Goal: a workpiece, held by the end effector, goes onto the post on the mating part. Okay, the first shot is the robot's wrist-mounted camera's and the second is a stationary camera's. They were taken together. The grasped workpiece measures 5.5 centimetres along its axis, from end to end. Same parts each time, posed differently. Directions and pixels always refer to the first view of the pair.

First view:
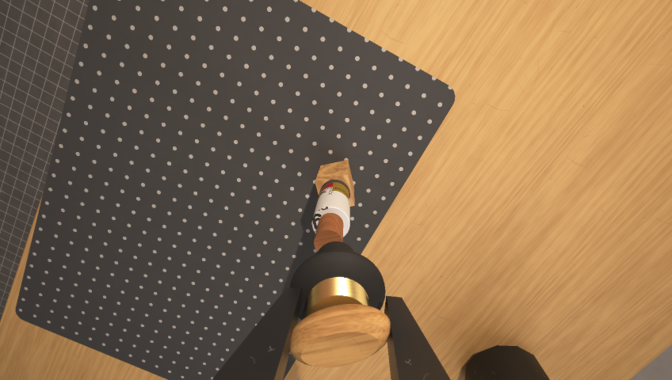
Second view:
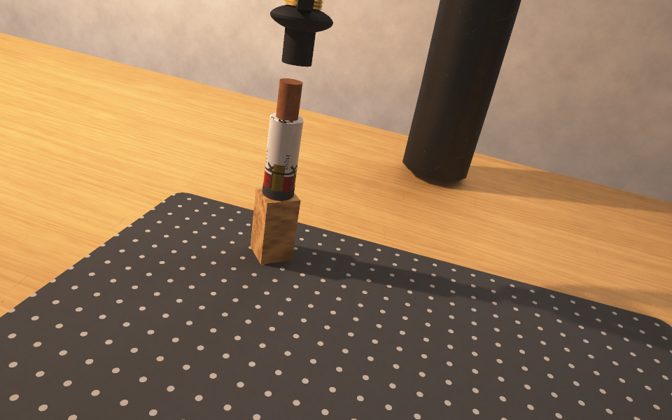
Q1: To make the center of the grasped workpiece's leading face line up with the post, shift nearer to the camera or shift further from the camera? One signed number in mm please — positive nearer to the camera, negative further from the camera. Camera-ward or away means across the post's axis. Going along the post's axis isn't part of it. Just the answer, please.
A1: 2.4

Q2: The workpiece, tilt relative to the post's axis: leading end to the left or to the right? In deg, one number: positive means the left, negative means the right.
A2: 3.6

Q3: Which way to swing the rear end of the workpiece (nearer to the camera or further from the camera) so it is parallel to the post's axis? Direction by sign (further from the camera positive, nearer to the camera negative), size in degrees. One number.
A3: -0.1

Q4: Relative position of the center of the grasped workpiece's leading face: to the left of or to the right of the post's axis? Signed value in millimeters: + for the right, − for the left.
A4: 4.5
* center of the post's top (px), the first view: (328, 243)
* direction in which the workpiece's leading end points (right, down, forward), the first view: [-0.02, -0.31, 0.95]
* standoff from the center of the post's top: 10.3 mm

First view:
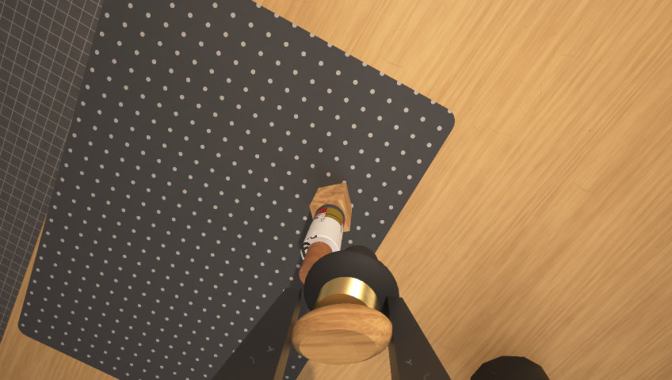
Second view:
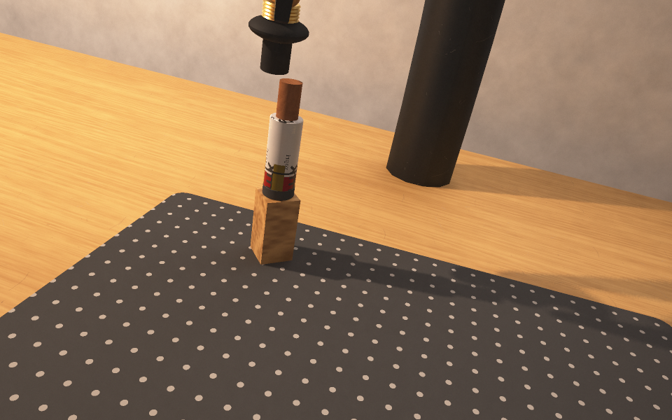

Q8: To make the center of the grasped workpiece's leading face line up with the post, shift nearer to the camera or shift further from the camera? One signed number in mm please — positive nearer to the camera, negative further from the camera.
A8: -11.0

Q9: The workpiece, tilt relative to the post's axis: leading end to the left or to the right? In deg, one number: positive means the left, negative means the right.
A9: -6.4

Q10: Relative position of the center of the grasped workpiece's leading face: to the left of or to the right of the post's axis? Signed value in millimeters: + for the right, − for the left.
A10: 20.4
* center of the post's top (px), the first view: (313, 275)
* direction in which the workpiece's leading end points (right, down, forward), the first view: [0.19, -0.26, 0.95]
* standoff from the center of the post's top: 1.2 mm
